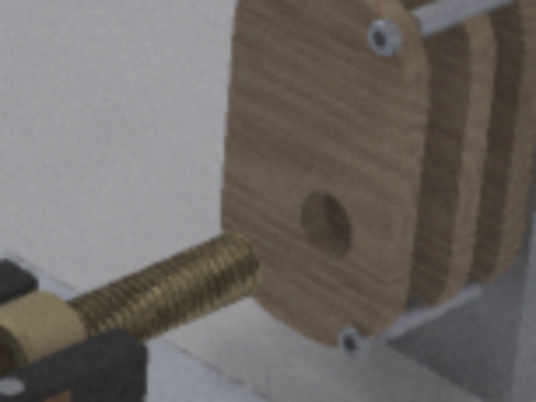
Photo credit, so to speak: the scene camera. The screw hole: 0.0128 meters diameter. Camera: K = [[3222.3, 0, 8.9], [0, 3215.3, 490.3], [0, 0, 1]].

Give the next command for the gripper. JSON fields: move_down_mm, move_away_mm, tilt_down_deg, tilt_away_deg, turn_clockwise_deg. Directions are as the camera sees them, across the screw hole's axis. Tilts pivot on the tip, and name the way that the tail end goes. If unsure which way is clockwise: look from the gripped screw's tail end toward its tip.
{"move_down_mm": 0.0, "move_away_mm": 0.0, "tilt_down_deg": 0, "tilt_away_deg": 0, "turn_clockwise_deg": 0}
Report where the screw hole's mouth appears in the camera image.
(326, 225)
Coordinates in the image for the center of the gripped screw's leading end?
(241, 262)
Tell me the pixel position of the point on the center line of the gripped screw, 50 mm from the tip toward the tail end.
(19, 359)
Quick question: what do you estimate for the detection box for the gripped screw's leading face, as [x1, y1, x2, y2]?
[218, 231, 264, 294]
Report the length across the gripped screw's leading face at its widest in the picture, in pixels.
67 px
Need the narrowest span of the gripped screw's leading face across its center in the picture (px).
41 px
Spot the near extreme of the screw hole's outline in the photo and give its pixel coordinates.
(348, 216)
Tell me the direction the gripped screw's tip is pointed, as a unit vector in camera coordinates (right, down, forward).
[0.76, -0.36, 0.54]
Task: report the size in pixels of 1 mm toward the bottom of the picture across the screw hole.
5.7
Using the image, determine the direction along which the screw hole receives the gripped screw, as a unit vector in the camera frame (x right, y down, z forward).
[0.76, -0.36, 0.54]
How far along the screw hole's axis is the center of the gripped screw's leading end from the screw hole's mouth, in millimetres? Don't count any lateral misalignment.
20.7 mm
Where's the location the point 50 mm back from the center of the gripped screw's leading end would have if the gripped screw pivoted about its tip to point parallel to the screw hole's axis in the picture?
(19, 359)
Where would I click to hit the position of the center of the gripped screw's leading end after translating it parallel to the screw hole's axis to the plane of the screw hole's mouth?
(326, 225)
